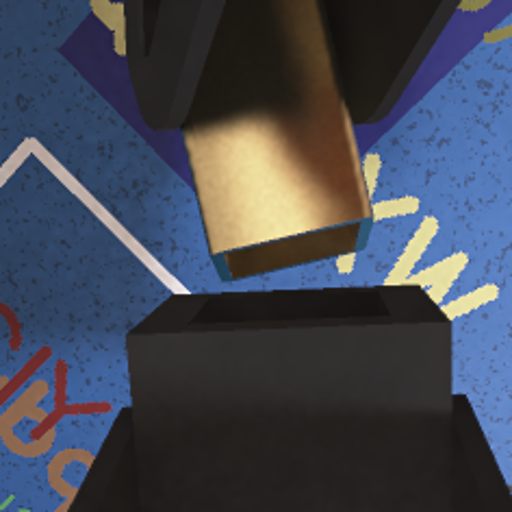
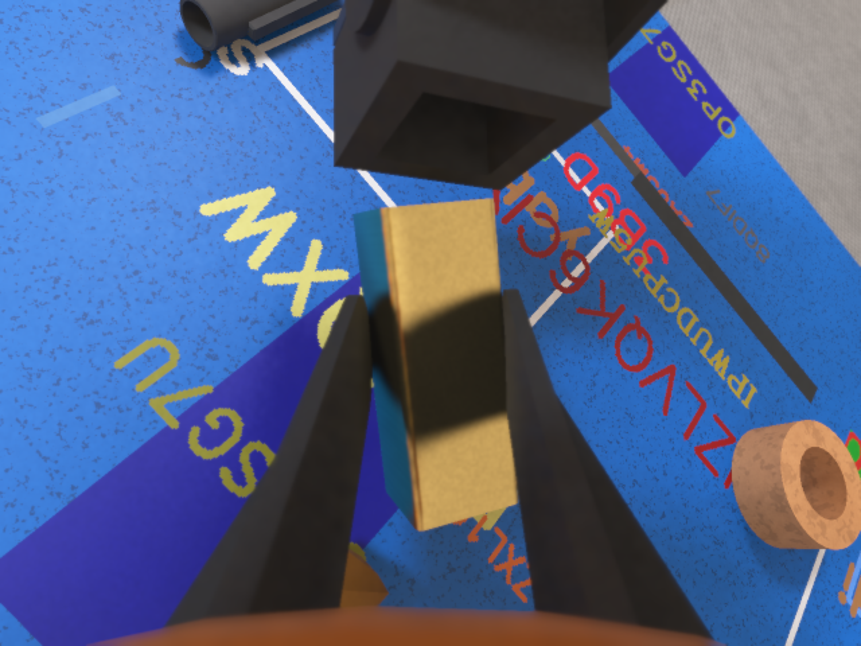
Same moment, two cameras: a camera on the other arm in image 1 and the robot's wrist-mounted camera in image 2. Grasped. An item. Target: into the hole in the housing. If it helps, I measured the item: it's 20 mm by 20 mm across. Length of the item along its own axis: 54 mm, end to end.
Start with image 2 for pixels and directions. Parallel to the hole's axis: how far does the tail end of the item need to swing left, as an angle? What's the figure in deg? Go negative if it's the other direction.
+4
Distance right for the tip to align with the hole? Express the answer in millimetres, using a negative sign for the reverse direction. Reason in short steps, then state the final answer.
Tip at (420, 206), hole at (460, 139)
Gap along the axis ≈ 4.5 mm
Pushed straight in, it lands at (419, 182)
Its miss has a component of 42.4 px left
Scale that way ≈ 6.11 px/mm
Offset = 42.4 / 6.11 = 6.9 mm
=> +6.9
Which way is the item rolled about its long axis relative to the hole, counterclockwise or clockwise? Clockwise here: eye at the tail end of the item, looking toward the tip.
counterclockwise
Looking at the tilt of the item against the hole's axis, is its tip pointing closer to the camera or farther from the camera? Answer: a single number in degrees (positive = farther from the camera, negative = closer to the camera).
-19
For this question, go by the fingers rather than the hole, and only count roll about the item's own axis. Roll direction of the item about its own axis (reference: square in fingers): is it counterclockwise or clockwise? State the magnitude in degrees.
23° clockwise
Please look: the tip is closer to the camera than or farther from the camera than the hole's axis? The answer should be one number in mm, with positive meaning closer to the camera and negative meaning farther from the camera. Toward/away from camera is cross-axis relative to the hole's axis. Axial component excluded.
-15.5
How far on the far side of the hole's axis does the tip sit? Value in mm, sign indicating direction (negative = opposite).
+15.5
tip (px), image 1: (292, 252)
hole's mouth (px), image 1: (291, 306)
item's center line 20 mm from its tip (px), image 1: (257, 99)
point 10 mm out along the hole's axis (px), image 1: (287, 213)
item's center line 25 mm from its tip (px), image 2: (434, 345)
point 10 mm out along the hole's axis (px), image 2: (463, 202)
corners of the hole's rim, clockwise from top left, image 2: (423, 91), (557, 119), (488, 175), (374, 157)
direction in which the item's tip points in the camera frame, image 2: [-0.10, -0.98, -0.16]
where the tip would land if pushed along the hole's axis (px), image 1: (294, 288)
